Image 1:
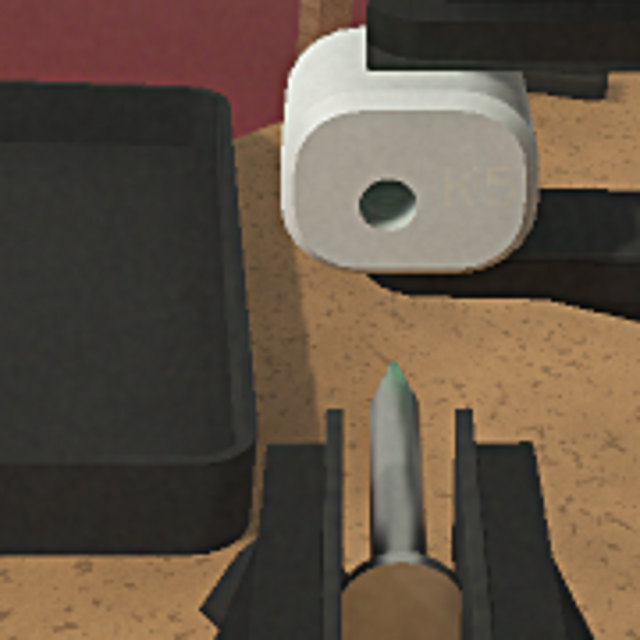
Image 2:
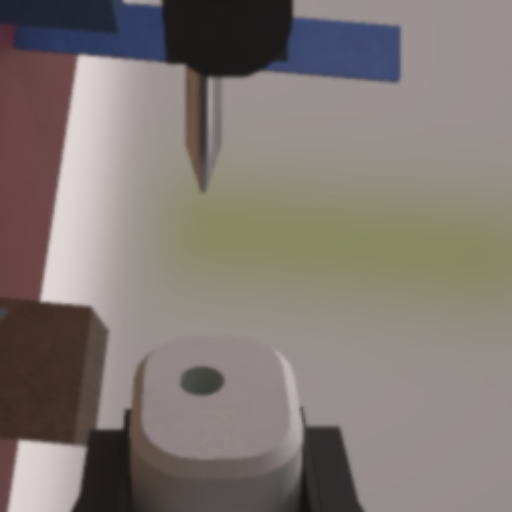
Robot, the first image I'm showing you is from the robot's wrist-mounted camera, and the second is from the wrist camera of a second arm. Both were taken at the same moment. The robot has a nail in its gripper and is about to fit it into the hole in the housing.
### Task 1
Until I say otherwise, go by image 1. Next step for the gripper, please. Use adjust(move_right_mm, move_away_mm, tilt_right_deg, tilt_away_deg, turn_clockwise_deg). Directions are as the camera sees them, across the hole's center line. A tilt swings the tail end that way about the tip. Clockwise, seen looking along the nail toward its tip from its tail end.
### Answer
adjust(0.0, 0.2, 0, 0, 0)
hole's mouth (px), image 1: (388, 205)
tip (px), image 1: (393, 363)
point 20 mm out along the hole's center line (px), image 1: (392, 324)
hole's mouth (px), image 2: (201, 380)
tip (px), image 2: (203, 192)
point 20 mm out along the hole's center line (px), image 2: (201, 237)
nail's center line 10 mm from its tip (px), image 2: (203, 111)
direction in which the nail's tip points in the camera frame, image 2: [0.00, 0.95, 0.32]
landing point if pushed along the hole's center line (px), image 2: (203, 380)
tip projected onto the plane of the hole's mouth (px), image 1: (388, 204)
